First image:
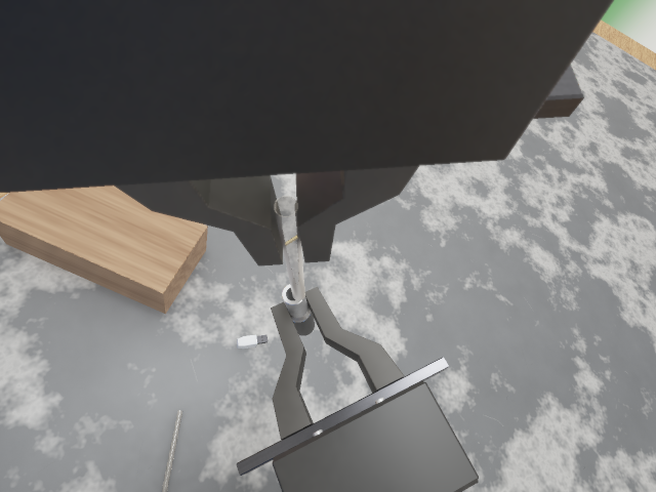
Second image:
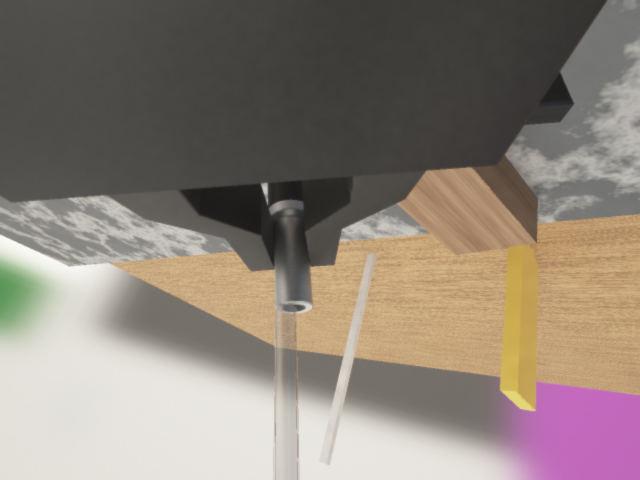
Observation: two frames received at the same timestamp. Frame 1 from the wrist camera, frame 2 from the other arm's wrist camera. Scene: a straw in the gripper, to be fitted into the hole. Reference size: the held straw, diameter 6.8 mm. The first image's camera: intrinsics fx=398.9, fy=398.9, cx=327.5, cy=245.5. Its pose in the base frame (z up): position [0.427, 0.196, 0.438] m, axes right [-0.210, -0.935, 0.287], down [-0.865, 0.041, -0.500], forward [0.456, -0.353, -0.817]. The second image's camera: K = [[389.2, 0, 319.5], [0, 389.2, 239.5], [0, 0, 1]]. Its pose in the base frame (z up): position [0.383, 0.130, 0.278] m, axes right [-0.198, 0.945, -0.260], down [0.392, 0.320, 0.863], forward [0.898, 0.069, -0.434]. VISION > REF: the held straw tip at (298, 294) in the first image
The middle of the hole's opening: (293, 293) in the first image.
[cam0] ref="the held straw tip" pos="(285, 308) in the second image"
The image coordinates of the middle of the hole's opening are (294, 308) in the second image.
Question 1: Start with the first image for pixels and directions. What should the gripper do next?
Swing the straw's back end 3 degrees further from the camera, pivoting on its tip. Shift the straw 2.9 mm to the left and 1.5 mm further from the camera. Then push it straight in.
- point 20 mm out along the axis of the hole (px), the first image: (289, 282)
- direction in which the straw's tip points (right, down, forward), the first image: [-0.04, 0.34, 0.94]
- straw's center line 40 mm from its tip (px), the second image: (286, 449)
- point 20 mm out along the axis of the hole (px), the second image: (297, 372)
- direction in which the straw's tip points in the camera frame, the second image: [-0.05, -0.85, 0.52]
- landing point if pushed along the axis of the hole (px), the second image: (285, 307)
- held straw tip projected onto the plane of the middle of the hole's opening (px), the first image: (298, 294)
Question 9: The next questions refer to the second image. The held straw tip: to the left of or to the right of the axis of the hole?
left
